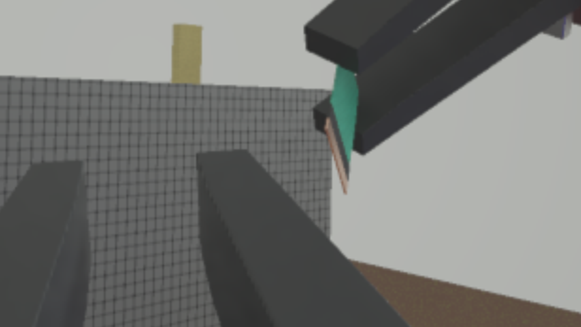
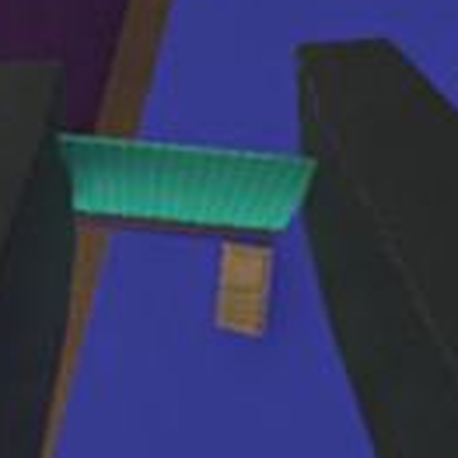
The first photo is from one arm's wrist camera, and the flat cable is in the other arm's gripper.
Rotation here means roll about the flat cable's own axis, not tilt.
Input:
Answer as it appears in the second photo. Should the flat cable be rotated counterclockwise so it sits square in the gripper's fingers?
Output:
Yes

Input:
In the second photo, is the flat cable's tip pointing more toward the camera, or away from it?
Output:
Away

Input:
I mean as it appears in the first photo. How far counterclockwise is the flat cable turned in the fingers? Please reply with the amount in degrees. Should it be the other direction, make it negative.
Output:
8.8
